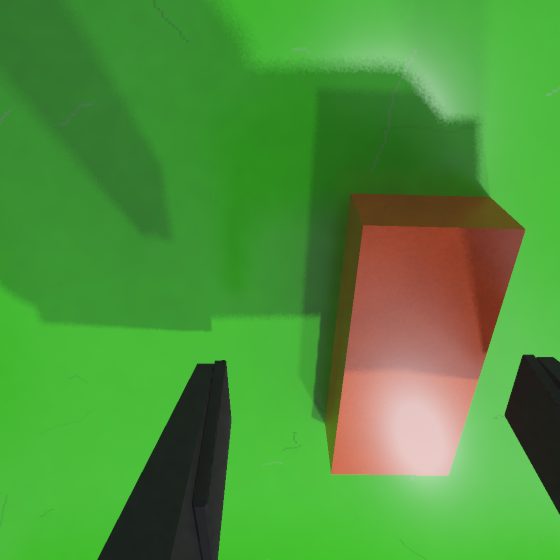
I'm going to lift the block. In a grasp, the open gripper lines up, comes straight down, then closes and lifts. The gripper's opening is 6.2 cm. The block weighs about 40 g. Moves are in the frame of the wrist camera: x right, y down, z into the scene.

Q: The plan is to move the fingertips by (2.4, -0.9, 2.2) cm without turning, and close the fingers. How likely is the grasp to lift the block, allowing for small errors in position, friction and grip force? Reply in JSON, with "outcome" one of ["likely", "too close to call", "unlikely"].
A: {"outcome": "likely"}
